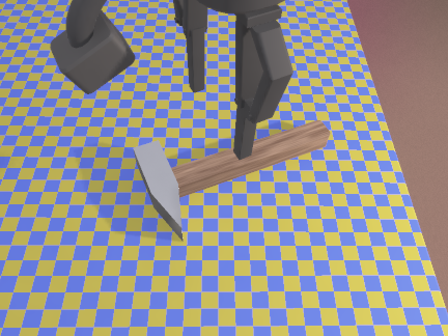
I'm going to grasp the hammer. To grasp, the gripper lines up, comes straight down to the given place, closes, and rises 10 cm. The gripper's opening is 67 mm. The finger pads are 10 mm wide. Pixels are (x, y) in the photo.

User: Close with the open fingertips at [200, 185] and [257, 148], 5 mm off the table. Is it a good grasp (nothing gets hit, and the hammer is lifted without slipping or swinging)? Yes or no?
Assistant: No
